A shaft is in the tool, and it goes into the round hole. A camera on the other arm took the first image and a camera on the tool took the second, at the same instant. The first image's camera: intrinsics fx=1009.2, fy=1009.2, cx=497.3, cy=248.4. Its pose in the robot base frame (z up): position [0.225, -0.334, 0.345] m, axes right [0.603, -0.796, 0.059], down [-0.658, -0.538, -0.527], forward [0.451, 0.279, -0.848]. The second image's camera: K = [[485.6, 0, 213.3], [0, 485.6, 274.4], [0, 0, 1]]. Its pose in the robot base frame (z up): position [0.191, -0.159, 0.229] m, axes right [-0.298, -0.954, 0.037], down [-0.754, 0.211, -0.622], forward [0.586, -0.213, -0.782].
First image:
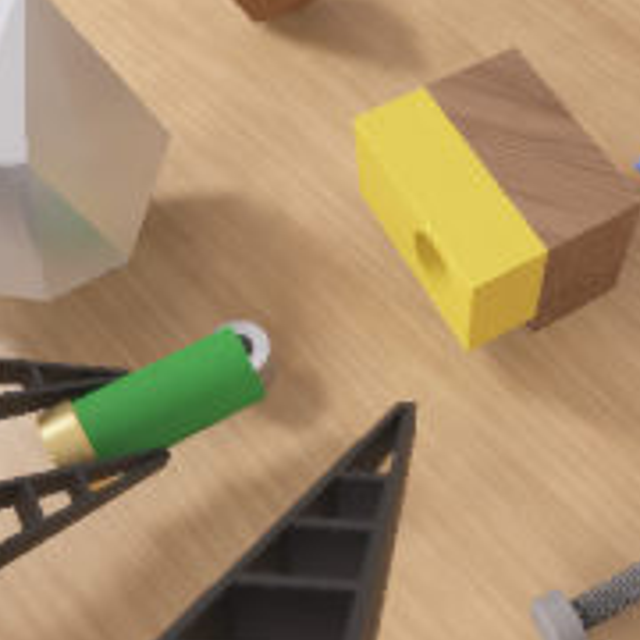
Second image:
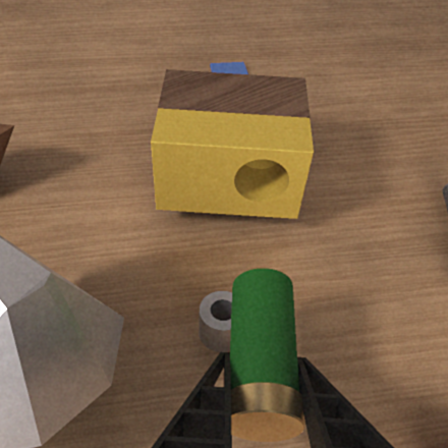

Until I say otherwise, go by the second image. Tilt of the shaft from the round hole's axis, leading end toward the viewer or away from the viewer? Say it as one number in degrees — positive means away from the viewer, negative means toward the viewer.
0
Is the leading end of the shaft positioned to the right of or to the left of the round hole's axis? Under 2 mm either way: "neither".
neither
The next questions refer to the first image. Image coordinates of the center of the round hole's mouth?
(434, 268)
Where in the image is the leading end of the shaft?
(248, 361)
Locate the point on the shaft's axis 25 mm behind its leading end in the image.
(164, 404)
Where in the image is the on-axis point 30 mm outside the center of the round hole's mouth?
(345, 312)
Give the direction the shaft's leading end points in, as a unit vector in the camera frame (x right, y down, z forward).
[0.84, -0.43, 0.33]
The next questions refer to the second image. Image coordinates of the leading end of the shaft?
(262, 287)
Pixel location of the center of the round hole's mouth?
(261, 181)
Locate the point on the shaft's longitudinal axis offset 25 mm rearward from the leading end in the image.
(263, 344)
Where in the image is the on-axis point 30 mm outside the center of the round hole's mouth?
(262, 228)
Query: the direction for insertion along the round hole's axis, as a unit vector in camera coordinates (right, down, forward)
[0.05, -0.78, 0.62]
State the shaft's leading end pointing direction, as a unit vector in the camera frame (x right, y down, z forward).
[0.05, -0.78, 0.62]
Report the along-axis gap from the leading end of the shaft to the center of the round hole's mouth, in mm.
61.0
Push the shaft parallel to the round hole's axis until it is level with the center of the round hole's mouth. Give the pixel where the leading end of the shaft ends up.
(261, 181)
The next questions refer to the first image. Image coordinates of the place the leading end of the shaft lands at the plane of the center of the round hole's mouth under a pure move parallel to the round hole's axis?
(434, 268)
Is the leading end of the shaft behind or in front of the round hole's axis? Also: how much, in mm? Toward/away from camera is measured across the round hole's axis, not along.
0.1 mm behind
